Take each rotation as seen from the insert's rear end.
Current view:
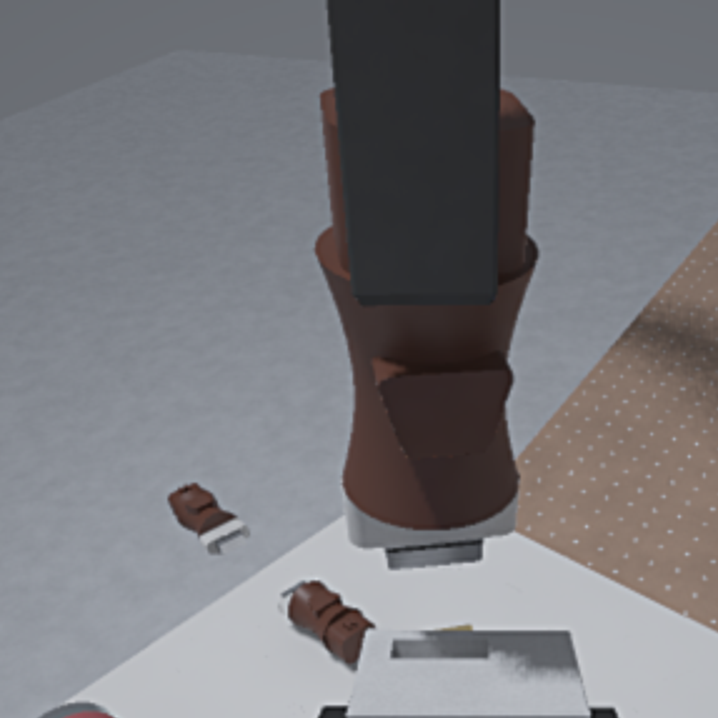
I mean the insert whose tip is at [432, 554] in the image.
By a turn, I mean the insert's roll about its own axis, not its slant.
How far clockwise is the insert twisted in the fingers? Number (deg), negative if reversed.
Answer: -11.4
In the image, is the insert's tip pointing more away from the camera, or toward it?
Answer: away
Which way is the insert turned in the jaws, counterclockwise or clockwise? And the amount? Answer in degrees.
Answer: 11.4° counterclockwise
